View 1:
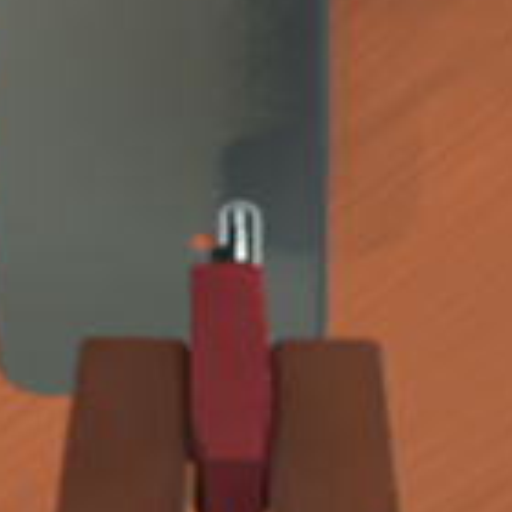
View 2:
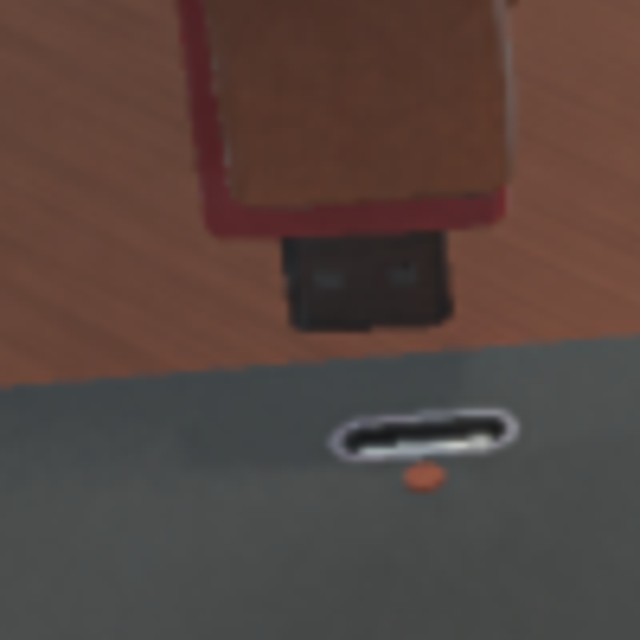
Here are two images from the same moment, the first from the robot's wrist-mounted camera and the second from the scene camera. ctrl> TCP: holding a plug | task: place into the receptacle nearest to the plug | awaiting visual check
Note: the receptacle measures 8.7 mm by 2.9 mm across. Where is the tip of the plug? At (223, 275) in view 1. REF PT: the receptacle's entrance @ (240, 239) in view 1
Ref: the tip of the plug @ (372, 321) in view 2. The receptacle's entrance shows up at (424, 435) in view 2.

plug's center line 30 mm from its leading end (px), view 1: (232, 492)
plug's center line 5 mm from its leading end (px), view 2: (363, 237)
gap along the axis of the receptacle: 9 mm
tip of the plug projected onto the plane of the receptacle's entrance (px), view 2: (388, 456)
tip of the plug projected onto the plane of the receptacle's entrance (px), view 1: (223, 225)

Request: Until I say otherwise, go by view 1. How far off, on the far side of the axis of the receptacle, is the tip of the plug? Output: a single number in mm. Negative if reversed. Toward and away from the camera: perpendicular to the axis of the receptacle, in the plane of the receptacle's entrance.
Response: -2
